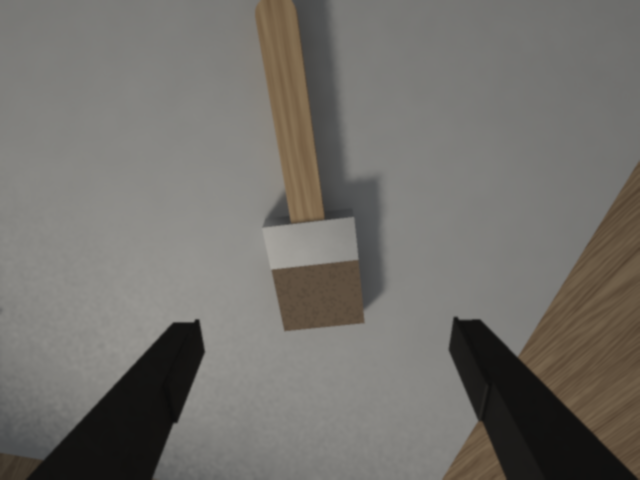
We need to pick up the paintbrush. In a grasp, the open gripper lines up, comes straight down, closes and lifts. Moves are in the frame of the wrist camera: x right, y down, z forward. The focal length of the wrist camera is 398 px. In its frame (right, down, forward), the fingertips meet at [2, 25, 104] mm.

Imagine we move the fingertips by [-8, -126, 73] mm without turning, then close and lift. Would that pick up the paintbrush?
Yes.
